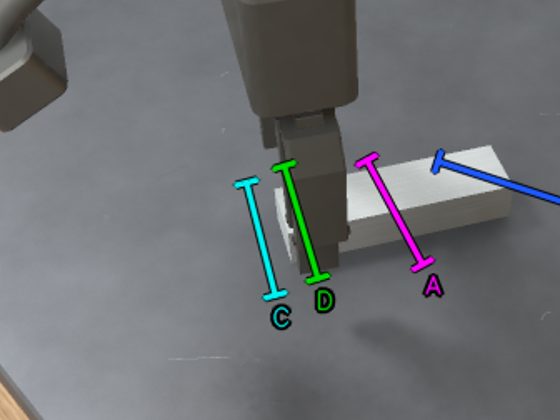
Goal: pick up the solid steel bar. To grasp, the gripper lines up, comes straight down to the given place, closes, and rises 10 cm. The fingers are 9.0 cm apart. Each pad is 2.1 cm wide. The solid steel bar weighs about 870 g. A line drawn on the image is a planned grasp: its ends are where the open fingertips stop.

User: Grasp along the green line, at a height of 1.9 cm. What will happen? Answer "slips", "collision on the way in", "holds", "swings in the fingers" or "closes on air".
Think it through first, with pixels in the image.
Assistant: Open fingertips: (284, 165) and (317, 278)
Way in: clear.
The fingers overlap it by 0.5 cm from their tips.
Width at the pads: 3.6 cm
Once gripped, the pads press on it head-on.
Weight: about 870 g
Center of mass: (393, 202), 5.6 cm horizontally from the middle of where it's gripped
That's more twist than the pads can resist.
Answer: swings in the fingers
